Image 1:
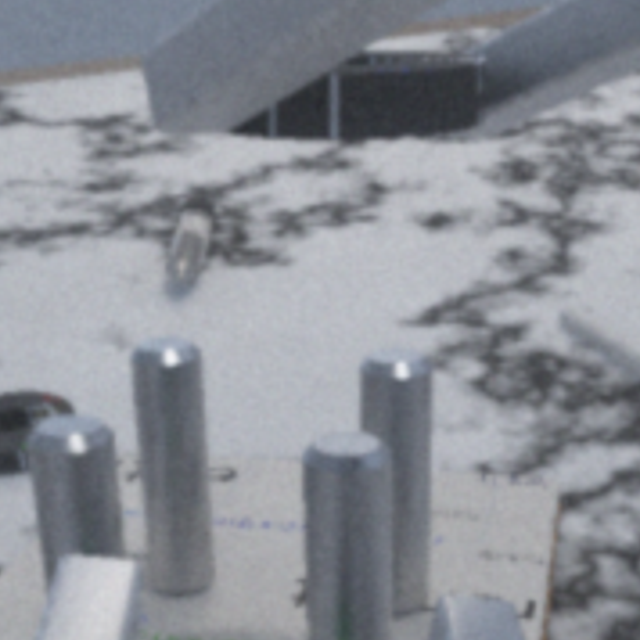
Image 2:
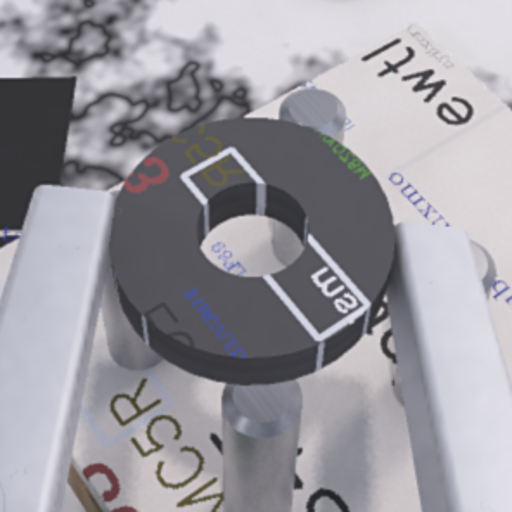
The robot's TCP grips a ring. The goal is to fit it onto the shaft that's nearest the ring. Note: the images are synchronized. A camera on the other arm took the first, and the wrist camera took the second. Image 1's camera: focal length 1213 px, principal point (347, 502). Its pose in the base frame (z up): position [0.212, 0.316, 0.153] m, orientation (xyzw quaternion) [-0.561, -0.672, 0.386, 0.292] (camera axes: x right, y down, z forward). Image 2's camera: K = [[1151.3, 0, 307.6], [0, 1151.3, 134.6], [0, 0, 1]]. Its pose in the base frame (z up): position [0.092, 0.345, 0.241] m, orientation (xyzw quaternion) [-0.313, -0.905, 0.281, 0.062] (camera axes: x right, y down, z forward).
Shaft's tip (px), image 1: (346, 443)
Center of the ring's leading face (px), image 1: (344, 122)
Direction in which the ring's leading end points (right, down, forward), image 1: [0.01, 0.91, 0.41]
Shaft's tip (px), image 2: (262, 394)
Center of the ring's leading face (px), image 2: (252, 260)
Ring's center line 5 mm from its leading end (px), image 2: (252, 238)
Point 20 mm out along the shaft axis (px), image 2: (265, 332)
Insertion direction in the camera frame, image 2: [-0.05, 0.62, 0.79]
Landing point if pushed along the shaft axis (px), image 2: (248, 410)
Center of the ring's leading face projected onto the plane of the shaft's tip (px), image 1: (348, 451)
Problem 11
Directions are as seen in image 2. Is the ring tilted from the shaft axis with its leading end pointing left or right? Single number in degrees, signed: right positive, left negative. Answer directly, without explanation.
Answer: 0.1
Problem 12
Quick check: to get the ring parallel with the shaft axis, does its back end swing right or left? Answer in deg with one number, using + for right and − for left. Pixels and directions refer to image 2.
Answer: 0.1
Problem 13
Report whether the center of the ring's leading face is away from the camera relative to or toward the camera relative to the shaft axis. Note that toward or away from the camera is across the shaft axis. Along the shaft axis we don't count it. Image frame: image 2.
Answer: Toward
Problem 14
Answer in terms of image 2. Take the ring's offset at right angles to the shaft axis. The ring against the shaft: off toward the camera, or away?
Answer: toward the camera
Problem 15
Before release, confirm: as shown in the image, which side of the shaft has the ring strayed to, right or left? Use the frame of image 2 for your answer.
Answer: Left
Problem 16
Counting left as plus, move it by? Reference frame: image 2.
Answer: -2.0 mm
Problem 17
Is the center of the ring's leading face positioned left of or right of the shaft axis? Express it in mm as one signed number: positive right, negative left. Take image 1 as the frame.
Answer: 0.2
